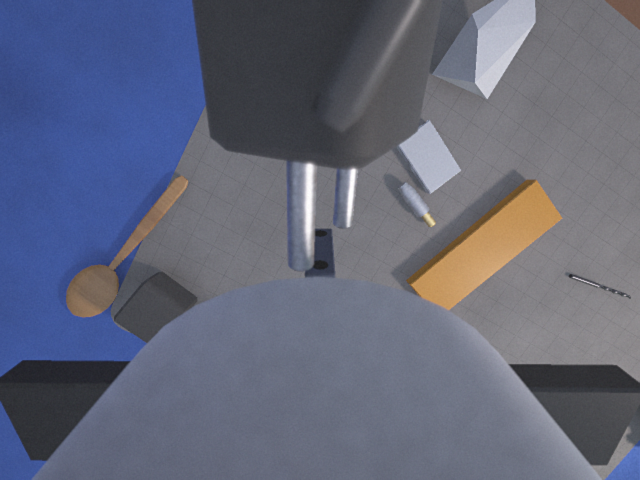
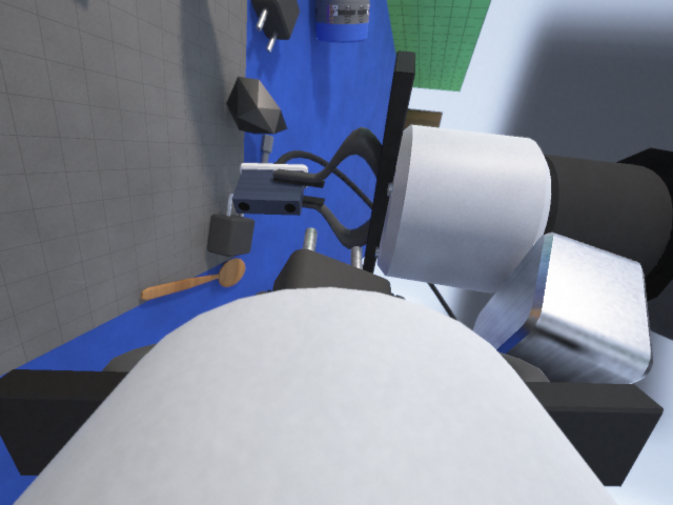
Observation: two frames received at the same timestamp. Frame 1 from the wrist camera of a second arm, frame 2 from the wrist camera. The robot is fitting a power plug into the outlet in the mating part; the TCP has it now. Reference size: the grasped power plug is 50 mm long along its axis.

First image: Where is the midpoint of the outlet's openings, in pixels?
(320, 247)

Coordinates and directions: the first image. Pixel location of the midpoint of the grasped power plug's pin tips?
(324, 243)

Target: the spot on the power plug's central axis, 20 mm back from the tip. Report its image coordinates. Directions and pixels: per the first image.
(330, 136)

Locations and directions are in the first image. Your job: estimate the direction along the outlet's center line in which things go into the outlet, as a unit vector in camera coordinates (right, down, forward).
[-0.01, 0.87, 0.50]

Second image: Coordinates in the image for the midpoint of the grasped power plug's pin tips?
(334, 240)

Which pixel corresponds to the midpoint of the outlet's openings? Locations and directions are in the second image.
(267, 207)

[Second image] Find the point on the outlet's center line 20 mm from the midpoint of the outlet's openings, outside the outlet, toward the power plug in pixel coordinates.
(258, 243)

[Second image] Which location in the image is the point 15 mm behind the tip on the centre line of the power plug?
(332, 271)

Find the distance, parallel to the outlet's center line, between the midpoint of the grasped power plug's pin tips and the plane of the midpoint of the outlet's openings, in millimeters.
18.3 mm

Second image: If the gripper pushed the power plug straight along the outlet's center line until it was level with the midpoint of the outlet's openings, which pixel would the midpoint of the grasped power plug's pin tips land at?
(335, 208)

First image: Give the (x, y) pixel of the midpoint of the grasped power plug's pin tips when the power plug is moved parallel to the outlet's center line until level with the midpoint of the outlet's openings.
(323, 311)

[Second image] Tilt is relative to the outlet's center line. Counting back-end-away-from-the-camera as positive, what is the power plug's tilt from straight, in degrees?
-2 degrees

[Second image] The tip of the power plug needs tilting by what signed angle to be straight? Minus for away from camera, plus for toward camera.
+2°

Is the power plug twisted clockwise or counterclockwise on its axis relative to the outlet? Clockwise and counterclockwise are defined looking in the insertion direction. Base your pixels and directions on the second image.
Clockwise

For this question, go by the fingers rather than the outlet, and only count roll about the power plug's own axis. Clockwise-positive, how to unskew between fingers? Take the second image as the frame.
-26°

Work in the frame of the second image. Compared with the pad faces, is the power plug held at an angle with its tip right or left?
Right

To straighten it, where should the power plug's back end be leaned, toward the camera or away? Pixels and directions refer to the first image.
It should be leaned toward the camera.

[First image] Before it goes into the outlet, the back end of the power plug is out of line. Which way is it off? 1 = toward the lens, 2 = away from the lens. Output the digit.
2
